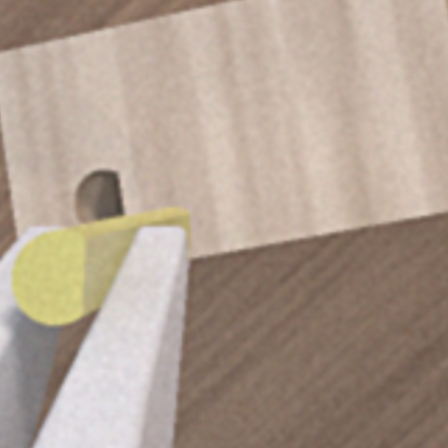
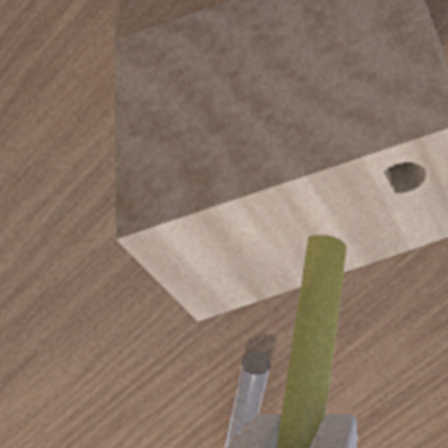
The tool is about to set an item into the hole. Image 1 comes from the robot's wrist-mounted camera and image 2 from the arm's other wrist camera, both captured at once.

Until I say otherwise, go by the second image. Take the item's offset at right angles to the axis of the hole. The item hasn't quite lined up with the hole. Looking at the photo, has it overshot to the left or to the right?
It has overshot to the left.
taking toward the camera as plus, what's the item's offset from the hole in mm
+2.8 mm
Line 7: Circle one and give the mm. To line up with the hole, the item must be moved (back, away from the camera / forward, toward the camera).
Back, away from the camera, 2.8 mm
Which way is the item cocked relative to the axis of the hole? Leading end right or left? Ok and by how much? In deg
Right, 15°
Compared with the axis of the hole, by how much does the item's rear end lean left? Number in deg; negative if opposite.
15
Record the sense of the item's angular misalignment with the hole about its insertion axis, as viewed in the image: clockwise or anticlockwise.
clockwise
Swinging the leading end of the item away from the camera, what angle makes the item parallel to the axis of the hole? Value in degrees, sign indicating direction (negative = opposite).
4
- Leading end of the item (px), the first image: (171, 240)
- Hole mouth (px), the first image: (103, 202)
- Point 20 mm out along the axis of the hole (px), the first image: (29, 219)
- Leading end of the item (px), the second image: (324, 246)
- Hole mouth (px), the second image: (403, 178)
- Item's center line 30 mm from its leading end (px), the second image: (302, 399)
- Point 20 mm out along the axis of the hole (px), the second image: (422, 258)
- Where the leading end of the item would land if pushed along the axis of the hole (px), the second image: (314, 186)
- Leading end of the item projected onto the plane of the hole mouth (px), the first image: (217, 226)
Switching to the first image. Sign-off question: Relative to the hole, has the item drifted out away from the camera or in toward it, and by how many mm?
In toward the camera, 16.0 mm
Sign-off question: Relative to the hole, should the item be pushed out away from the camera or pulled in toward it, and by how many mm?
Out away from the camera, 16.0 mm
